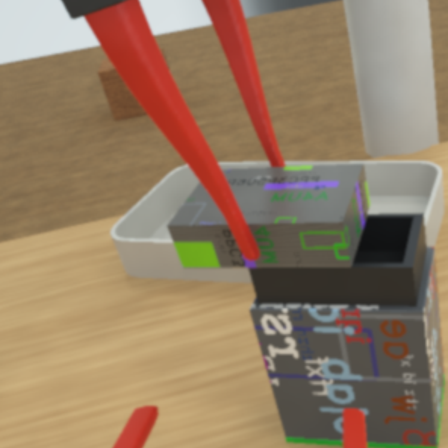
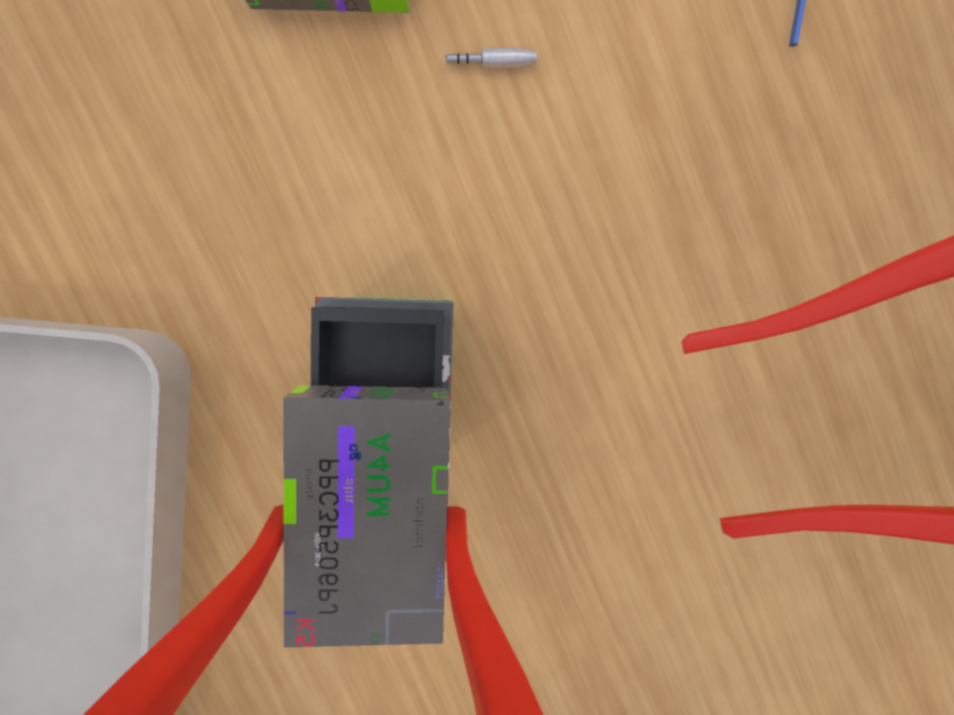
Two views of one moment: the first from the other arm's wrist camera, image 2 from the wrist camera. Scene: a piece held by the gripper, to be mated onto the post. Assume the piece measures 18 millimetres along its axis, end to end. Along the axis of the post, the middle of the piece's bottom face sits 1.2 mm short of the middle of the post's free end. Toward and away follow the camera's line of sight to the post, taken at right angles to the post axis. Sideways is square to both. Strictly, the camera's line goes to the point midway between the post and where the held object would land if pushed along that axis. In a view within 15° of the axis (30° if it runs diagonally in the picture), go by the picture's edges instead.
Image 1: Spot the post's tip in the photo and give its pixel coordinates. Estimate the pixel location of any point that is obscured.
(338, 239)
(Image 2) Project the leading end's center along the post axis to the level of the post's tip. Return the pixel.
(373, 497)
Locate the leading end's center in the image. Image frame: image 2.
(372, 498)
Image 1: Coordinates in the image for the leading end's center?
(280, 235)
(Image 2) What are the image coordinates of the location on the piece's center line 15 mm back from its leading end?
(367, 520)
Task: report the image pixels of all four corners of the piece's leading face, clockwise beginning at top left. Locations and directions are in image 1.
(221, 209), (370, 205), (351, 267), (183, 268)
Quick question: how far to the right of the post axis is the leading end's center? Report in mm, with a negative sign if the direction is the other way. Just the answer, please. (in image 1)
-20.0
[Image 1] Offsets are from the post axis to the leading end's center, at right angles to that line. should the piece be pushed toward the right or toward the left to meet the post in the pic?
toward the right
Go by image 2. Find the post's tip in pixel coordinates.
(376, 416)
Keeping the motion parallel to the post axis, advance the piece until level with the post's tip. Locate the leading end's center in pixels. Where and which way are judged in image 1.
(280, 238)
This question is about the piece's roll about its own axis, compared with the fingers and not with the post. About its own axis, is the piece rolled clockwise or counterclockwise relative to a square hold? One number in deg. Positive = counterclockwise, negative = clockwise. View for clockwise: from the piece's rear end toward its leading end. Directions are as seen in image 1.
0
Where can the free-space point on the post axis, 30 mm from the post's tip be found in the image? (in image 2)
(359, 445)
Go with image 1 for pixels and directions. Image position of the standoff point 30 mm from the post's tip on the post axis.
(325, 160)
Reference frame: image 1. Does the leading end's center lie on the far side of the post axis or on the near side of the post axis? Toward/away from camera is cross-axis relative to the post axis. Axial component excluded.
far side
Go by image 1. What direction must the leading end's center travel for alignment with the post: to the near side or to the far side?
near side
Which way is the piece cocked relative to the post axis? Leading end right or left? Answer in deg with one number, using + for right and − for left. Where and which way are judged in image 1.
1
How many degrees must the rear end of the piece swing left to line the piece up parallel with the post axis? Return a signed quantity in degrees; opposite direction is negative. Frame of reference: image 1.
-1
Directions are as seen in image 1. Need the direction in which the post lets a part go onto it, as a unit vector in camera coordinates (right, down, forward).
[0.12, 0.83, 0.54]
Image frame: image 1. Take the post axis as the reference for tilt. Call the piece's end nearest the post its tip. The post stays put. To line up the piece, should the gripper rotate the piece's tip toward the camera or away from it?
Rotate the tip 2° toward the camera.
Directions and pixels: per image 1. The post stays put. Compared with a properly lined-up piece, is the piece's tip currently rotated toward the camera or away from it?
The tip is rotated 2° away from the camera.
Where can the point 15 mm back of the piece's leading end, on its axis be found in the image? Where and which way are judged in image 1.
(270, 200)
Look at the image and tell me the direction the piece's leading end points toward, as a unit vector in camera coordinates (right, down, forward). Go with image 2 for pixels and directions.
[-0.09, -0.11, 0.99]
